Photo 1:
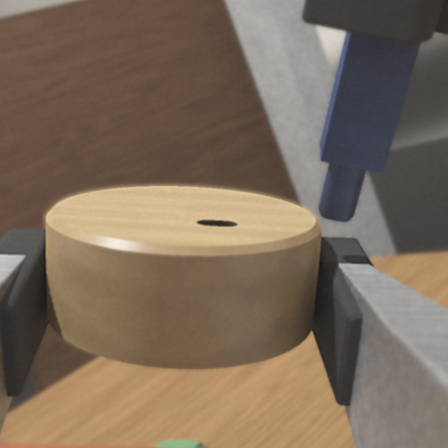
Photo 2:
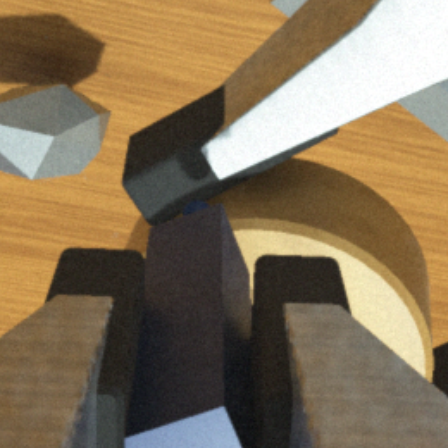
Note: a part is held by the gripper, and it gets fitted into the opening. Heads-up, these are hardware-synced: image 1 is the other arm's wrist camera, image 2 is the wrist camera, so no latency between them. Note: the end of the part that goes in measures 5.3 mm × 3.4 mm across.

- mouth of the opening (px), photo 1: (217, 223)
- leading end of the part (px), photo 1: (334, 217)
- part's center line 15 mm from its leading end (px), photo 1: (360, 117)
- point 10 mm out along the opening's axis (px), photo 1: (220, 152)
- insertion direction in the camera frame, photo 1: [-0.04, 0.97, 0.25]
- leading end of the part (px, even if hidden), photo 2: (200, 219)
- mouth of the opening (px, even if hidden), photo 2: (298, 317)
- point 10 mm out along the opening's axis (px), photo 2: (292, 370)
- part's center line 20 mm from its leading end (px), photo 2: (198, 293)
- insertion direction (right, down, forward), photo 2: [0.14, -0.53, 0.83]
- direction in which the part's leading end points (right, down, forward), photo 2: [0.02, -0.37, 0.93]
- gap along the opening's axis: 0.7 mm
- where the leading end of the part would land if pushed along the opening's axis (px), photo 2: (201, 215)
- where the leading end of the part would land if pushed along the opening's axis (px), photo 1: (334, 222)
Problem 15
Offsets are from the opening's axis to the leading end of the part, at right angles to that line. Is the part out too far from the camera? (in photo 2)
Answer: No
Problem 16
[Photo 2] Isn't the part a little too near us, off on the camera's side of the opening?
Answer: Yes
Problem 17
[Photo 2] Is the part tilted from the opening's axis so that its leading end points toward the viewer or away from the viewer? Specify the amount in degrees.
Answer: away, 12 degrees
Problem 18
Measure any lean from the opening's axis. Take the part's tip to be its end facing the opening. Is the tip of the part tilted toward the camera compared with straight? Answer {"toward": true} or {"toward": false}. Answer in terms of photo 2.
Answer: {"toward": false}
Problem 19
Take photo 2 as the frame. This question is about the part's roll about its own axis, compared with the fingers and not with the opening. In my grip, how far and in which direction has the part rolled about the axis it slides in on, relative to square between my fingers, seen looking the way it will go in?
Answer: 23° counterclockwise
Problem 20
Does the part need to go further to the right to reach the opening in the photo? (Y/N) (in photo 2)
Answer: Y
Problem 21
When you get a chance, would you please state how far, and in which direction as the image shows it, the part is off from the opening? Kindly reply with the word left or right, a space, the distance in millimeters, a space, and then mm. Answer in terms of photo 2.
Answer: left 13.1 mm
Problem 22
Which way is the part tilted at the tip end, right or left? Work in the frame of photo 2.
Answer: Left
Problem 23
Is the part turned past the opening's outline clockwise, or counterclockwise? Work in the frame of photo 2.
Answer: clockwise
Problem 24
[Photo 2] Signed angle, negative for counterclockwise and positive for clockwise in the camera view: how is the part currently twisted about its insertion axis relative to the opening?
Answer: 4°
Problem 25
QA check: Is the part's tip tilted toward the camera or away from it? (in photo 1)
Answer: The tip is tilted 11° away from the camera.
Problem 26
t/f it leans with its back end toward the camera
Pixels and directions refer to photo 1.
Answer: true
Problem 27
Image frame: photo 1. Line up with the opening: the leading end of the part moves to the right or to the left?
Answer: left
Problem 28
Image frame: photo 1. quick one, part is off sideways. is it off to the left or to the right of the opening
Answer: to the right
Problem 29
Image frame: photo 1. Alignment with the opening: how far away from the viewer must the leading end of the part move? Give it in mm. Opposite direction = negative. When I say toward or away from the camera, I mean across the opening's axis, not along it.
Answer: -5.8
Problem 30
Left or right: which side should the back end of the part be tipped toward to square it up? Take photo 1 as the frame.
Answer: Left
